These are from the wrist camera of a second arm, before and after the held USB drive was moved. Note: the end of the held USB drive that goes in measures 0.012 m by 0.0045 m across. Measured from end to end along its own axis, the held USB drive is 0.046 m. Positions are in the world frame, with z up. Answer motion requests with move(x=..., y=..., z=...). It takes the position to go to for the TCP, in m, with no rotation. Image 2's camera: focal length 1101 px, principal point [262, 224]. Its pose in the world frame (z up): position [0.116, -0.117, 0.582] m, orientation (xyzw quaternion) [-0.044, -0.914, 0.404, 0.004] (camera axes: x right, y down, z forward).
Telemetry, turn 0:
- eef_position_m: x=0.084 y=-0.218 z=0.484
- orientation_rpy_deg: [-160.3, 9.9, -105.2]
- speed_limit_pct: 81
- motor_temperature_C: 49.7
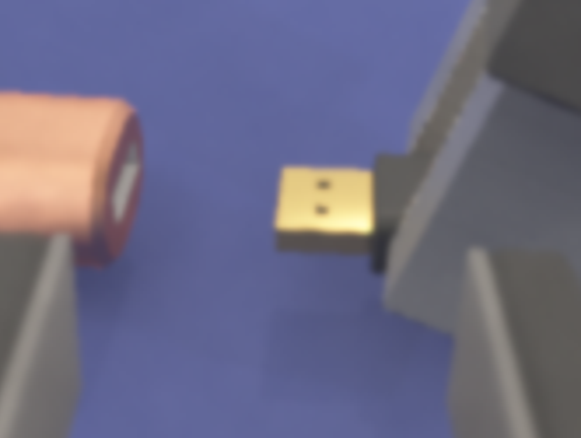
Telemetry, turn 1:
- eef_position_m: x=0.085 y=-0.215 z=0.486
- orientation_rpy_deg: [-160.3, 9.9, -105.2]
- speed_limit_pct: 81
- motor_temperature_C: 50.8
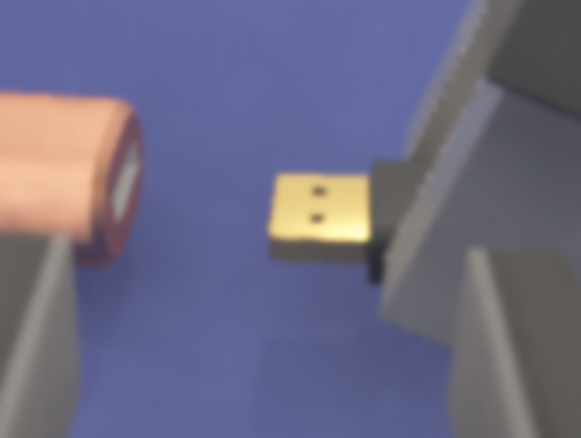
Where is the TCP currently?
x=0.085 y=-0.215 z=0.486
